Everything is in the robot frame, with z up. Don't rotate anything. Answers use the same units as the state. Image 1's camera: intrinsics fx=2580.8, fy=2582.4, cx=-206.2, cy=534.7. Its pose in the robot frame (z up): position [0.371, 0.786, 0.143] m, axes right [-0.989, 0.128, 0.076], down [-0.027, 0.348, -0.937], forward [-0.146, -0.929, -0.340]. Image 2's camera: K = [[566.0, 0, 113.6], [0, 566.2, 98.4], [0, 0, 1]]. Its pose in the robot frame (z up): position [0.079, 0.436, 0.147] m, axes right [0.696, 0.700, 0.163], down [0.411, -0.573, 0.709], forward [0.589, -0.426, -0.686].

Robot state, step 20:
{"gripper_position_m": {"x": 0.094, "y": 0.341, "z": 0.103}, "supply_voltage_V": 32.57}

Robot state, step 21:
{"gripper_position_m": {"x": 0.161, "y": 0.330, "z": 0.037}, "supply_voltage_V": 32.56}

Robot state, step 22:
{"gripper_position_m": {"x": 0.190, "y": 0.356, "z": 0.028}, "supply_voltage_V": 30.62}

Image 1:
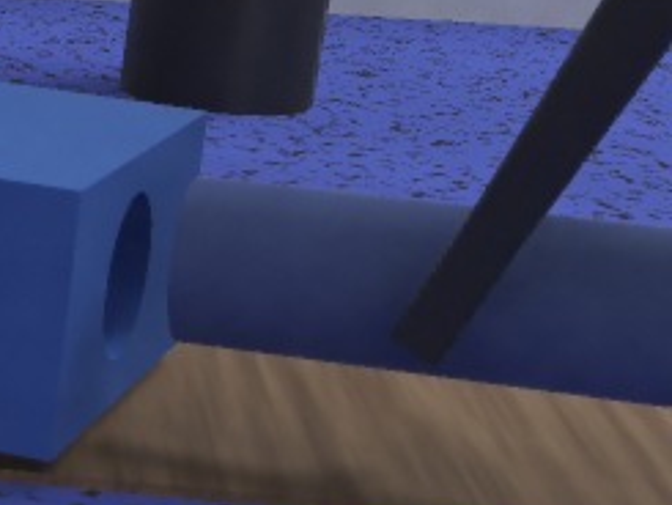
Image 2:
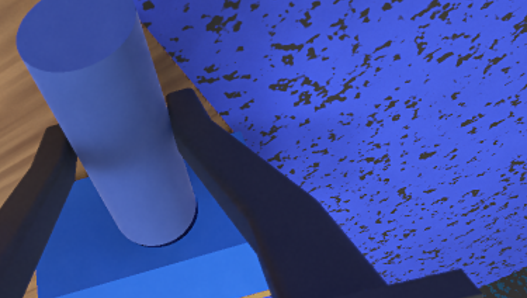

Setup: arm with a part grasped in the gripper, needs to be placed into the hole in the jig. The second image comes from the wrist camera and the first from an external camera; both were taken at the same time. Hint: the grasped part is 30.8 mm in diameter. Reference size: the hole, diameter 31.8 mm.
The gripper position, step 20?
{"x": 0.094, "y": 0.341, "z": 0.103}
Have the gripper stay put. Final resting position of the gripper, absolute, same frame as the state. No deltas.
{"x": 0.190, "y": 0.356, "z": 0.028}
